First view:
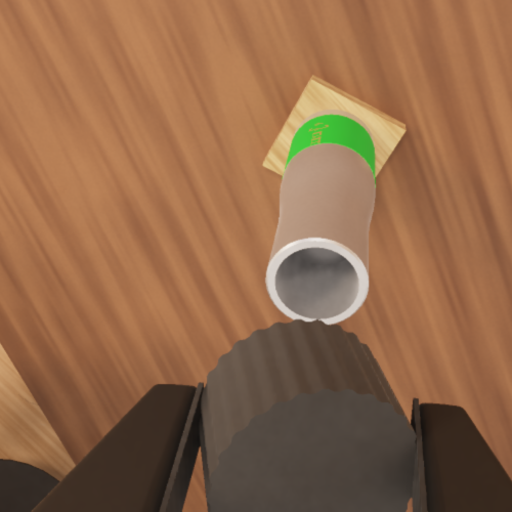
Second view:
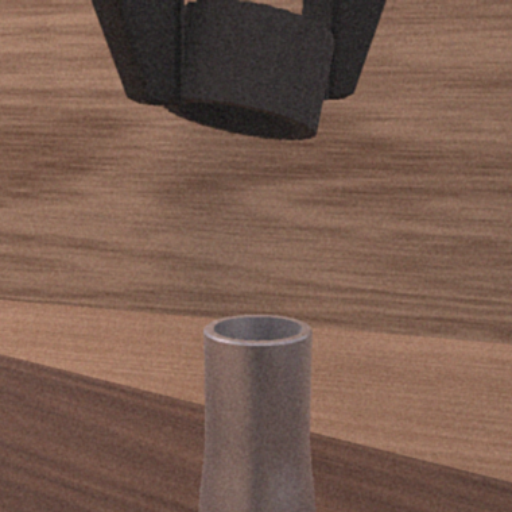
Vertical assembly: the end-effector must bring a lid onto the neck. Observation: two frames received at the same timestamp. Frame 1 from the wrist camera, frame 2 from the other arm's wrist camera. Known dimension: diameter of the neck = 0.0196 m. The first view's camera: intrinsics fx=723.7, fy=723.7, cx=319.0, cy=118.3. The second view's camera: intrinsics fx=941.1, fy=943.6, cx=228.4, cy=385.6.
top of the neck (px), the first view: (316, 284)
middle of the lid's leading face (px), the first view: (292, 403)
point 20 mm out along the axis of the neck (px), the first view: (308, 354)
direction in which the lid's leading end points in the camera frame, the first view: [-0.23, -0.27, 0.94]
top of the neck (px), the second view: (257, 328)
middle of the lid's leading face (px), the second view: (239, 120)
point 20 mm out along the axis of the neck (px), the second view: (258, 215)
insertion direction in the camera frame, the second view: [0.01, 0.94, 0.33]
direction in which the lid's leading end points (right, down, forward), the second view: [-0.19, 0.98, 0.09]
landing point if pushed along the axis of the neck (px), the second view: (239, 323)
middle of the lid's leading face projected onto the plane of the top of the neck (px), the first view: (311, 264)
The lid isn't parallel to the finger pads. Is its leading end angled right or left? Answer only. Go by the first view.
left
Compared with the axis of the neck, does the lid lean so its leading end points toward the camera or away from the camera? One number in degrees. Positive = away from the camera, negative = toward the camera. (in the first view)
7
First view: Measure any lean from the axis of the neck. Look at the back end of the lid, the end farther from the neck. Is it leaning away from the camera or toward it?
Toward it
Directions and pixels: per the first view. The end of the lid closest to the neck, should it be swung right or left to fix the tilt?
It should be swung right.
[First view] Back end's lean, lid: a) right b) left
a
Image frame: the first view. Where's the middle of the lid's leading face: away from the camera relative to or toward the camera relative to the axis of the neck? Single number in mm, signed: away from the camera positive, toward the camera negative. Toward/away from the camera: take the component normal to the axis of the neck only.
-4.1
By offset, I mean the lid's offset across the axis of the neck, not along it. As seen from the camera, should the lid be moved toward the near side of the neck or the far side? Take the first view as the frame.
far
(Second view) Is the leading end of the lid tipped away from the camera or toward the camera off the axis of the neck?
toward
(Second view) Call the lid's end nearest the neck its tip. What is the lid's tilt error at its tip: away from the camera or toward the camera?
The tip is off by 14° toward the camera.
